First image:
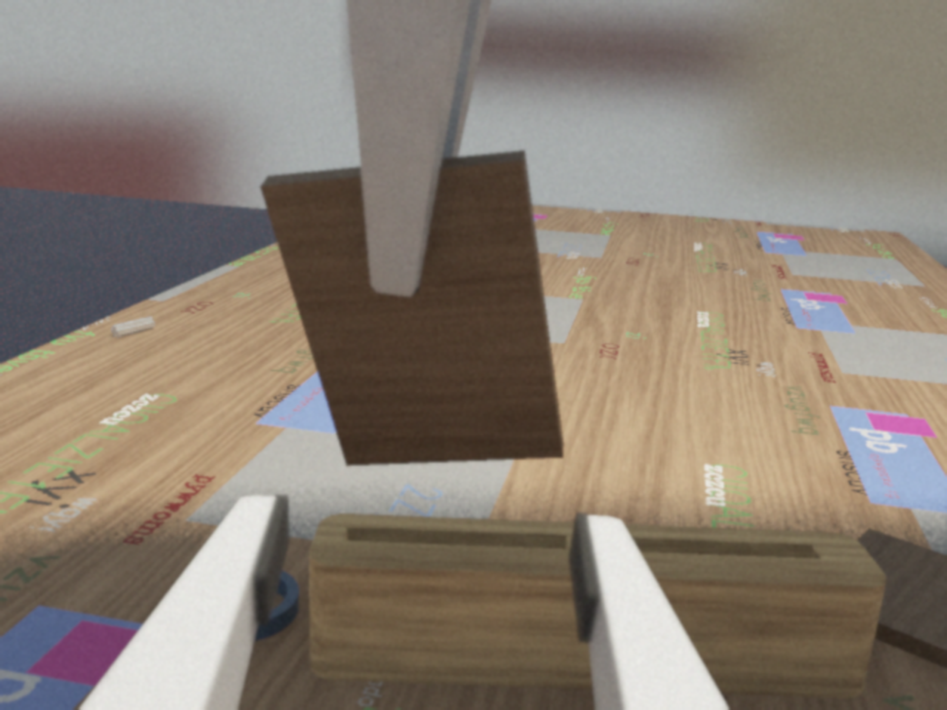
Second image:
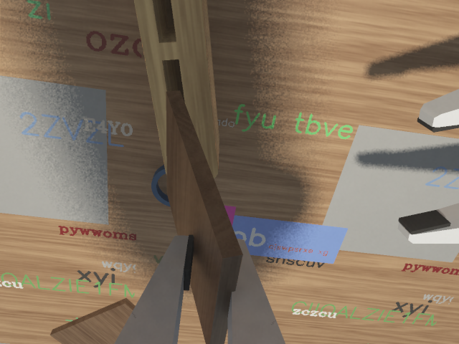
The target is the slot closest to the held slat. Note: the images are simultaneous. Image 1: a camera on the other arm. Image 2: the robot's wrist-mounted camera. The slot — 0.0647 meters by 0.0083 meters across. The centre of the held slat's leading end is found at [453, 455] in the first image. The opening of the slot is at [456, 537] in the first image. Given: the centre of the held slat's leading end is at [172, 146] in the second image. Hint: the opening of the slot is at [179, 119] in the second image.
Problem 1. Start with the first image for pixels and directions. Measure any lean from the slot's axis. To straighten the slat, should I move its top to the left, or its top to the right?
Top to the right
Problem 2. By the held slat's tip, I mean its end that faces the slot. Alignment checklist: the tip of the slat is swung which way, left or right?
right
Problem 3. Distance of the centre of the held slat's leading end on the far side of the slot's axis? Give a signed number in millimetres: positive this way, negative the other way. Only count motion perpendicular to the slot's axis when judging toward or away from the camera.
1
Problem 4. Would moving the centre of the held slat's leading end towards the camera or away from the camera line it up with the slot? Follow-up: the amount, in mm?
Towards, 1 mm
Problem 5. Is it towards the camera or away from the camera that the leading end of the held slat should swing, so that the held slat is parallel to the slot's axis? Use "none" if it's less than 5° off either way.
Towards
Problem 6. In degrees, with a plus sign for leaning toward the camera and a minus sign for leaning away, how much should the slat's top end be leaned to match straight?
-16°
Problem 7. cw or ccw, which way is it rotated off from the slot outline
cw
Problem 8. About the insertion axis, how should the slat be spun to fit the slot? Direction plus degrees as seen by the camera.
CCW 8°
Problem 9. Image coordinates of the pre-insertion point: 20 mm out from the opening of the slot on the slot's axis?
[459, 475]
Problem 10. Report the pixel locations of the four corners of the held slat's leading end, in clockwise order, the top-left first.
[351, 453], [564, 444], [563, 458], [346, 466]
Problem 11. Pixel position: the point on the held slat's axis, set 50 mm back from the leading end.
[420, 306]
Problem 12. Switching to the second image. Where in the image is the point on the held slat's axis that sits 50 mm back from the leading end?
[196, 225]
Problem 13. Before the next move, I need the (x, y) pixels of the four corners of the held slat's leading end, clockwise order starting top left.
[165, 91], [179, 90], [177, 191], [166, 192]
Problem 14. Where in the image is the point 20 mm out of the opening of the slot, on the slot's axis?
[175, 137]
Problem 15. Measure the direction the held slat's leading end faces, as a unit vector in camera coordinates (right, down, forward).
[-0.29, -0.67, 0.68]
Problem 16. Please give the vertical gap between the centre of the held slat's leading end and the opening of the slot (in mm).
25 mm
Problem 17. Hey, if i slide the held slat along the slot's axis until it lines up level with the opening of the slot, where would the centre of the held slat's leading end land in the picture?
[178, 122]
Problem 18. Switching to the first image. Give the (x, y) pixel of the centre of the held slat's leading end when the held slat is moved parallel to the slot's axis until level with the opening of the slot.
[450, 535]
